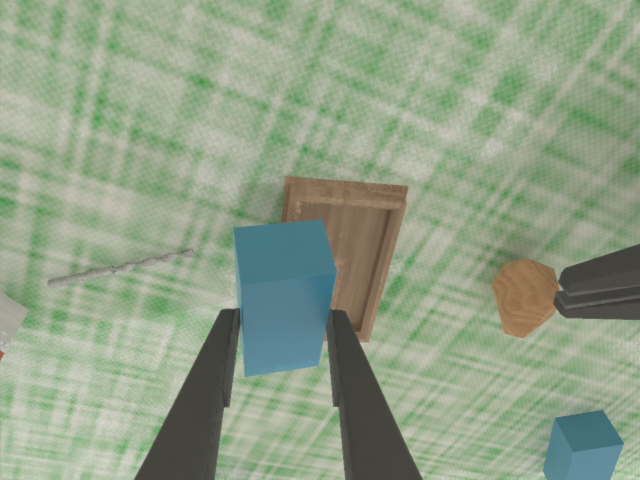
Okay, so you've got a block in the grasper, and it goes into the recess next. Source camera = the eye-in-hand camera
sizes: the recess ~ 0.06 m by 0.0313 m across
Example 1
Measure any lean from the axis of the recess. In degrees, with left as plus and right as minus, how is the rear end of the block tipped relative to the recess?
-6.4°

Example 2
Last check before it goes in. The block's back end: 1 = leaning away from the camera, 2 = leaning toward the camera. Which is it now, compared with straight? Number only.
1

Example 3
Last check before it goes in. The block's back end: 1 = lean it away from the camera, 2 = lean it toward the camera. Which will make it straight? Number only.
2

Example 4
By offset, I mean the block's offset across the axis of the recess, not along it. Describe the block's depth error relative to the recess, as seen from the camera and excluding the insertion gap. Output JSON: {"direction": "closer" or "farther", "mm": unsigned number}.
{"direction": "closer", "mm": 13.8}

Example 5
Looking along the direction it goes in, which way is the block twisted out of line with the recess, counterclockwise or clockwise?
It's twisted 4.5° counterclockwise out of line.

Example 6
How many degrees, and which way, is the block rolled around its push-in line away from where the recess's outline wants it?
4.5° counterclockwise.

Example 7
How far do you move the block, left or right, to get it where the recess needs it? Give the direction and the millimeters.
20.6 mm right
